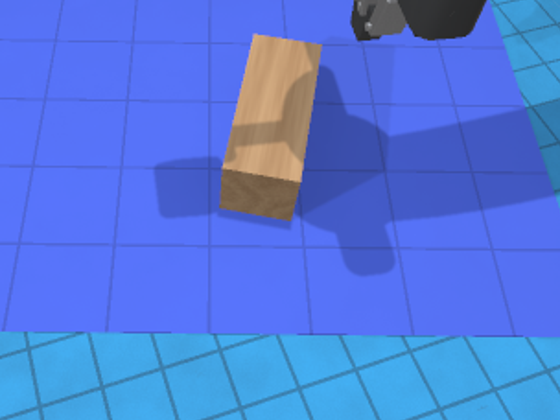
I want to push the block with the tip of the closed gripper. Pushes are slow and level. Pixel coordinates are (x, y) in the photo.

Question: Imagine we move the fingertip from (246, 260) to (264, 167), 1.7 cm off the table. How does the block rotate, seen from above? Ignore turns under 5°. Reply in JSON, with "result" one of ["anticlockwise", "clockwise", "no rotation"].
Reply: {"result": "no rotation"}

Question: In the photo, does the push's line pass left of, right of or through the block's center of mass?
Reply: Through it

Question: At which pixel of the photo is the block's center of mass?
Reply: (271, 124)

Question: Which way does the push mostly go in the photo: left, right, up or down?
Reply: up
